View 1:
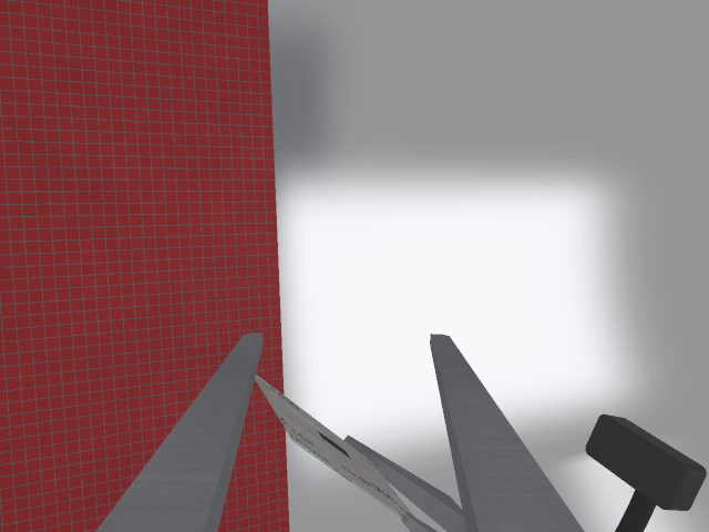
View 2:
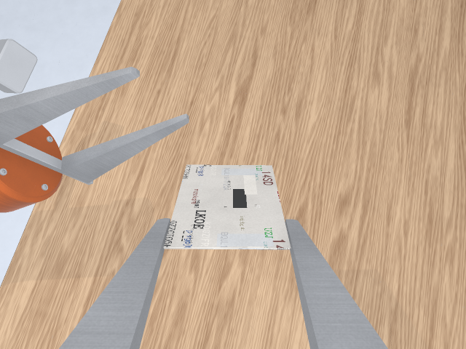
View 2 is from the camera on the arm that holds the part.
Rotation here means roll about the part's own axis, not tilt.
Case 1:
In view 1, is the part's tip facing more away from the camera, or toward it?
toward
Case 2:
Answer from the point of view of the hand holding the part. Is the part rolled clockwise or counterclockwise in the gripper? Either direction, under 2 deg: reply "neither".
neither
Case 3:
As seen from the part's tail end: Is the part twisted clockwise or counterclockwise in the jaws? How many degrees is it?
0 deg
